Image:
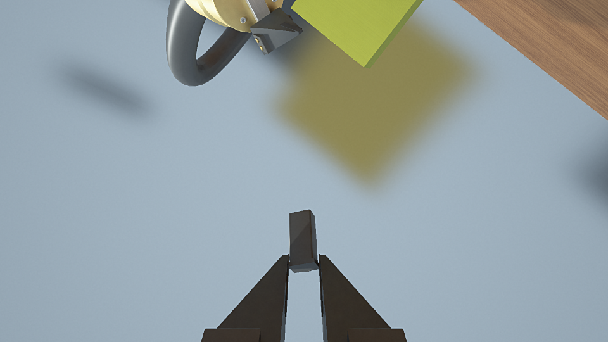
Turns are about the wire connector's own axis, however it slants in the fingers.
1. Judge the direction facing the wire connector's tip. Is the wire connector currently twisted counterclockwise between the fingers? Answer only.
no
